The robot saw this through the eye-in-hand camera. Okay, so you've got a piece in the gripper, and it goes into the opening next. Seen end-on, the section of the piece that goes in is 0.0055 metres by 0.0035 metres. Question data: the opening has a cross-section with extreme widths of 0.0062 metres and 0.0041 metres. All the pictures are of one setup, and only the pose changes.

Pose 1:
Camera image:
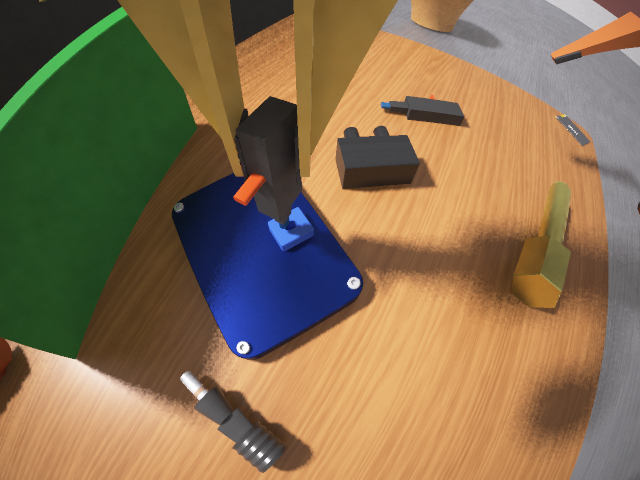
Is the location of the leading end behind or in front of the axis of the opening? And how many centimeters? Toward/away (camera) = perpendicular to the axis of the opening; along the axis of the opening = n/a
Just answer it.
0.11 cm in front

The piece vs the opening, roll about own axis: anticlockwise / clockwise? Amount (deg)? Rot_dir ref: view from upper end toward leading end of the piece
29.5° anticlockwise

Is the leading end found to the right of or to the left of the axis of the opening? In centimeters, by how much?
0.25 cm left

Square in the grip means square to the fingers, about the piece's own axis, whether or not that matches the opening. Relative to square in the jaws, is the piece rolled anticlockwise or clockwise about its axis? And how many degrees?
27.5° clockwise

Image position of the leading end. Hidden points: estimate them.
(284, 223)

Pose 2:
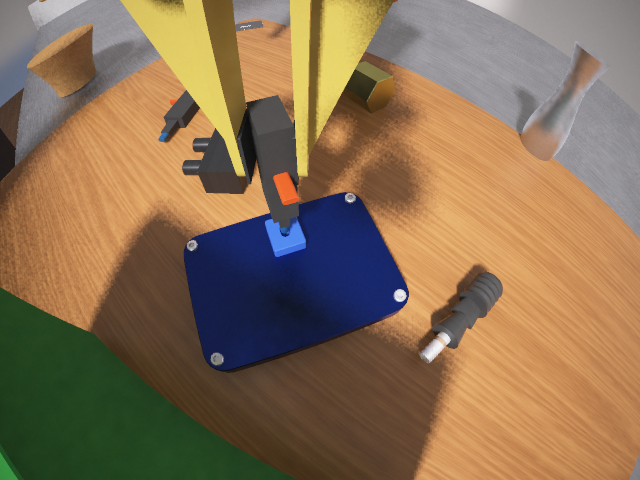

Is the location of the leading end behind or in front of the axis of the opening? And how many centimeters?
0.01 cm in front

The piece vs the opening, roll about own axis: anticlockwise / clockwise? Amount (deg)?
0.0°

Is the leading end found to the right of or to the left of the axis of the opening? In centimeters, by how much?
0.02 cm left

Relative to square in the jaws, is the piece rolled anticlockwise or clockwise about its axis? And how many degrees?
21.4° anticlockwise

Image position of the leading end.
(284, 228)

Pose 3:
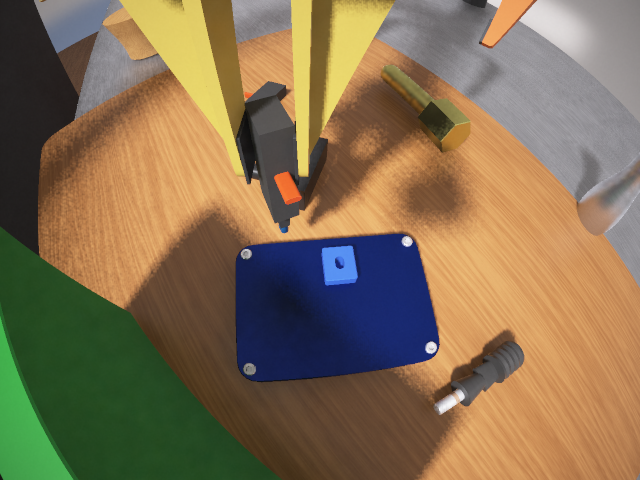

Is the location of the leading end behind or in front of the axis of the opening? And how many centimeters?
1.02 cm behind

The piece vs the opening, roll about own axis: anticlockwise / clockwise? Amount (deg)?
17.4° anticlockwise

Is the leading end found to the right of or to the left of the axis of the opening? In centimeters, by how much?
2.48 cm left

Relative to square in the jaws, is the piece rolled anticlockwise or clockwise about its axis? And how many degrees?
24.3° anticlockwise

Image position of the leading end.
(283, 228)

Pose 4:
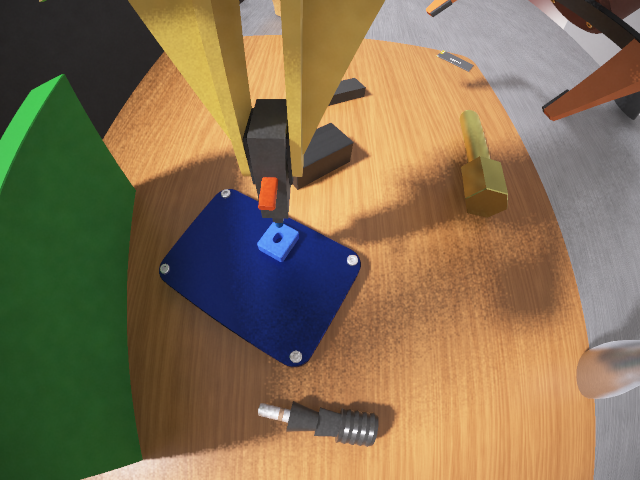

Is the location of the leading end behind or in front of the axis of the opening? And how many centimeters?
0.17 cm in front

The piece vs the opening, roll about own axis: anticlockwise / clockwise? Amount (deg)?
28.7° anticlockwise

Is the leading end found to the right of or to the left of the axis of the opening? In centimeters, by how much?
0.19 cm right

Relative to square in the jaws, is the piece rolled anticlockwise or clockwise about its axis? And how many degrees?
0.1° clockwise

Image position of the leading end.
(279, 222)

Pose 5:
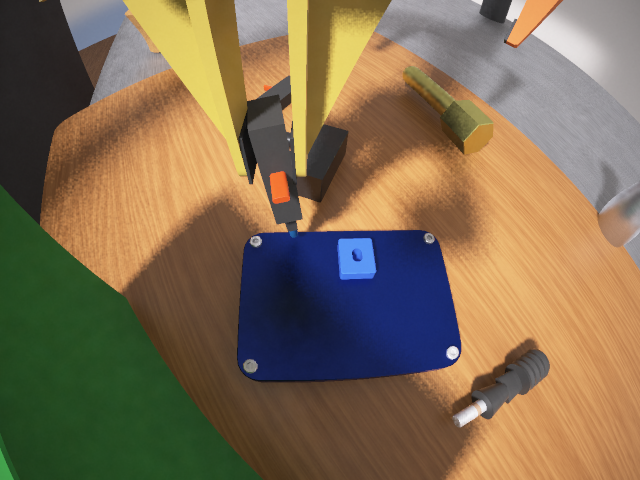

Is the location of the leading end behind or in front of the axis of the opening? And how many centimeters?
0.77 cm behind

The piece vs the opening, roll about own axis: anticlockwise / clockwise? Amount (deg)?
8.7° anticlockwise

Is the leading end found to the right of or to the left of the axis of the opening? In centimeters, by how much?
2.71 cm left

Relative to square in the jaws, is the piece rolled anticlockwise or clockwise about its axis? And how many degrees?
11.9° anticlockwise

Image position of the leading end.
(293, 232)

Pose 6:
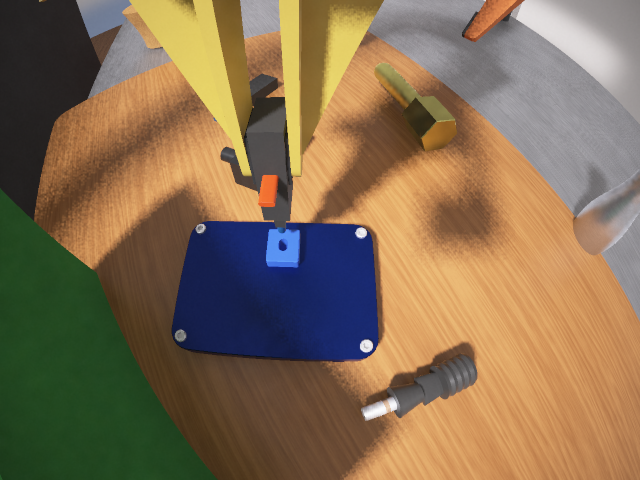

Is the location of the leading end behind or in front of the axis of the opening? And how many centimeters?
0.38 cm behind

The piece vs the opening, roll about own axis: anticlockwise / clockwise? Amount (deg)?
0.0°

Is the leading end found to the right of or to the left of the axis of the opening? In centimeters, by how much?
0.07 cm right

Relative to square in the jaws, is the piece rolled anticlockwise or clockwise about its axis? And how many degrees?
0.0°

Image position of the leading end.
(282, 228)

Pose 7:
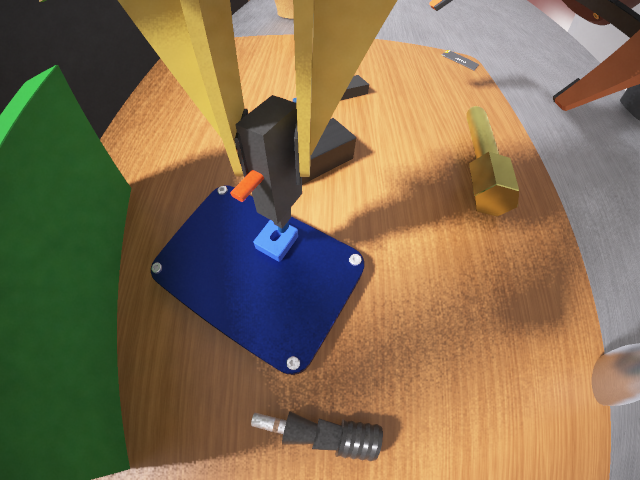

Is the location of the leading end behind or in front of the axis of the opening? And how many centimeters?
0.18 cm in front

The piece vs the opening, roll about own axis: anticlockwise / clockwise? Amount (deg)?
1.3° clockwise

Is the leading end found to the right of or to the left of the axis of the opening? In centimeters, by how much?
0.41 cm right

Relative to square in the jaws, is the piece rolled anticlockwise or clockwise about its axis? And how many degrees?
30.6° clockwise

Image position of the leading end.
(283, 228)

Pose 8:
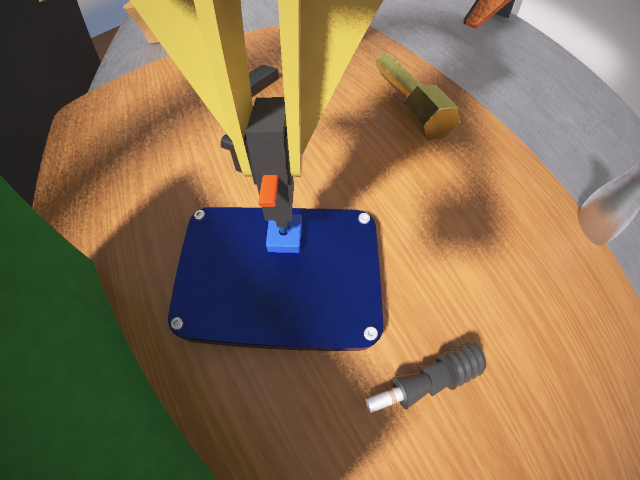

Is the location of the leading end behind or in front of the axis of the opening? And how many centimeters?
0.00 cm

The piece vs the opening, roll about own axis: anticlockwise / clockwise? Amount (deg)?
0.0°

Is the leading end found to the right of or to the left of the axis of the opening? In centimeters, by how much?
0.00 cm

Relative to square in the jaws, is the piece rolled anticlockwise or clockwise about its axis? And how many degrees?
0.0°

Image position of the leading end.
(283, 228)
